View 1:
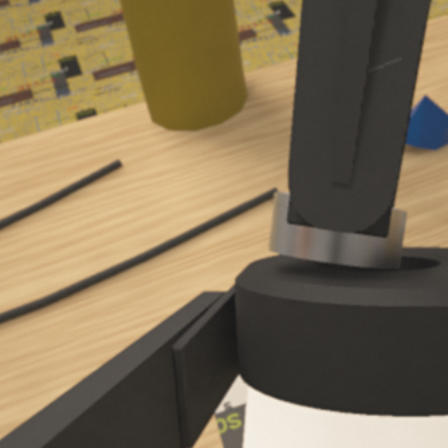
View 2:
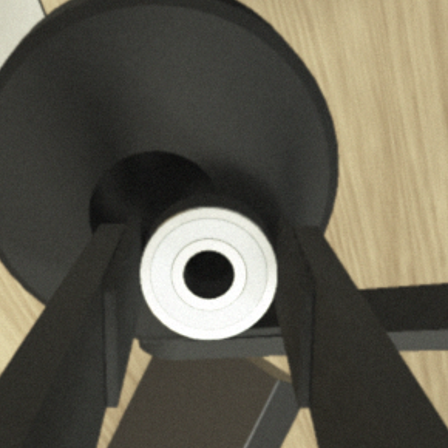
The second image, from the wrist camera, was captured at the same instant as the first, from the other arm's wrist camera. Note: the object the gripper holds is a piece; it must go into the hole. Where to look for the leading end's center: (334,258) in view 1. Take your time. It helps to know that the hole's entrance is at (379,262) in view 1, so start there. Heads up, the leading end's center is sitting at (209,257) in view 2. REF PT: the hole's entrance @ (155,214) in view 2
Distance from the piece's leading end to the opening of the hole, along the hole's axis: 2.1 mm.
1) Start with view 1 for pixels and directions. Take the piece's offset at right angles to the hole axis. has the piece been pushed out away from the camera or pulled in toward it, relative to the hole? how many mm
pulled in toward the camera, 10 mm
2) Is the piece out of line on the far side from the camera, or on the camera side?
On the camera side, 10 mm.
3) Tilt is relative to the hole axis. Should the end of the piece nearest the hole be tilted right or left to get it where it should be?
right
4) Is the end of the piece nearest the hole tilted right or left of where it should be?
left
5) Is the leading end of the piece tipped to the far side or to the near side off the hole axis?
near side
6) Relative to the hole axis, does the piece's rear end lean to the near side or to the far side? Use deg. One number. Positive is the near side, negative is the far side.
-4
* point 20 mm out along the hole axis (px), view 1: (379,164)
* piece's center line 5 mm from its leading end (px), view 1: (337,232)
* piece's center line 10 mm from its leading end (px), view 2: (208,273)
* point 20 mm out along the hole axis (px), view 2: (157,258)
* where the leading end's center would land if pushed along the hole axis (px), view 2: (208,253)
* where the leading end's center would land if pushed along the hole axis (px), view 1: (334,269)
